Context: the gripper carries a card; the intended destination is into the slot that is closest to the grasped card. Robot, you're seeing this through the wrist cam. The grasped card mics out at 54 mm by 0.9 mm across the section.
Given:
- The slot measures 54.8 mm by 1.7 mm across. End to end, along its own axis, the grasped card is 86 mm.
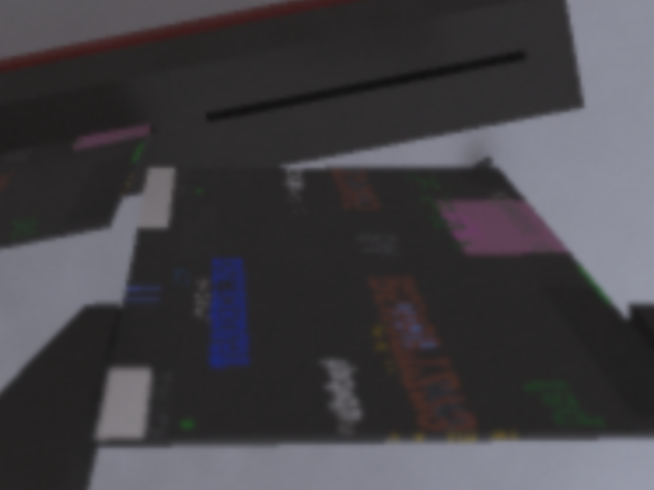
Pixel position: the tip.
[323, 169]
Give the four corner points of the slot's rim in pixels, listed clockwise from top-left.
[208, 112], [521, 50], [523, 60], [211, 122]
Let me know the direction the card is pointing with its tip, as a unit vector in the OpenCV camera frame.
[-0.03, -0.17, 0.99]
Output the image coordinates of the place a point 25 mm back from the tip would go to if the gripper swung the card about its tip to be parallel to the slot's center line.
[329, 220]
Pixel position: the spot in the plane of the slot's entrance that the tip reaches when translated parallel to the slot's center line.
[320, 137]
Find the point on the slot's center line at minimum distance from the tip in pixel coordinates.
[373, 113]
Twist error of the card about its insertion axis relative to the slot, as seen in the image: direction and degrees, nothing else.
clockwise 12°
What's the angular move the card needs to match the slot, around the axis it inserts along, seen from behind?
12 degrees counterclockwise
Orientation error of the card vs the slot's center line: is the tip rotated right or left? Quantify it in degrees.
3 degrees left
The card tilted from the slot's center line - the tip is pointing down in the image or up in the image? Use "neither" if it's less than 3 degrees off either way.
neither
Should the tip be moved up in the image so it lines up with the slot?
Yes
